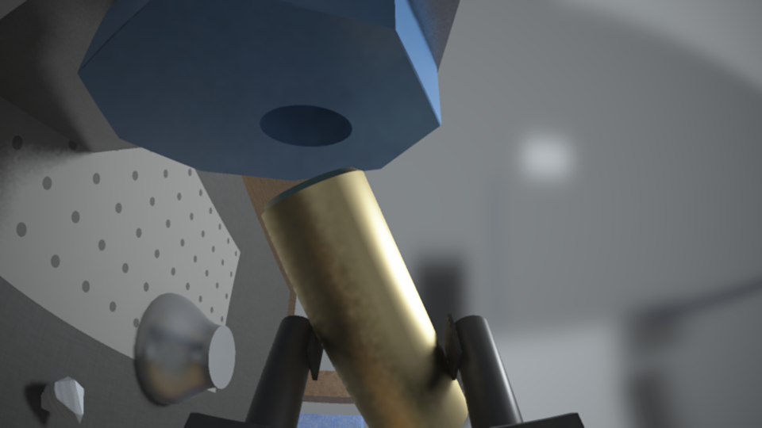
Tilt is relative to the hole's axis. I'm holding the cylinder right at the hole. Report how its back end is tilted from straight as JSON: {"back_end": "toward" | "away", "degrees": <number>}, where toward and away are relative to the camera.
{"back_end": "away", "degrees": 6}

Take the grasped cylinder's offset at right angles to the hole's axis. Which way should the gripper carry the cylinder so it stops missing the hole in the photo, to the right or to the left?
It should carry it to the left.

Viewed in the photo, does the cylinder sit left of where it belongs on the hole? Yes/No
No

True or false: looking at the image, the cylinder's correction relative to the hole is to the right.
False

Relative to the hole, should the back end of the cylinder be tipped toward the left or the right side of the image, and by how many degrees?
Toward the left side, 26 degrees

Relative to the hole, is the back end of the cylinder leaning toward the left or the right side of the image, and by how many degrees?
Toward the right side, 26 degrees

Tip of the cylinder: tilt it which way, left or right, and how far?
26° to the right

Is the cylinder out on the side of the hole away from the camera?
No
